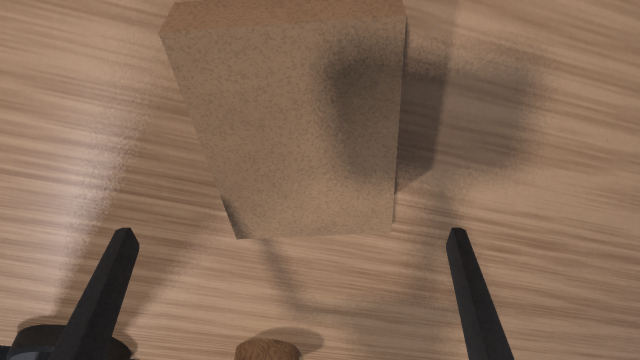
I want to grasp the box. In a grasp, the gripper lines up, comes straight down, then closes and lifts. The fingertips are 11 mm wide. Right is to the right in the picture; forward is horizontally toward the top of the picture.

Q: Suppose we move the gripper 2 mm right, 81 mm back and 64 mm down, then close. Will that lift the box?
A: No
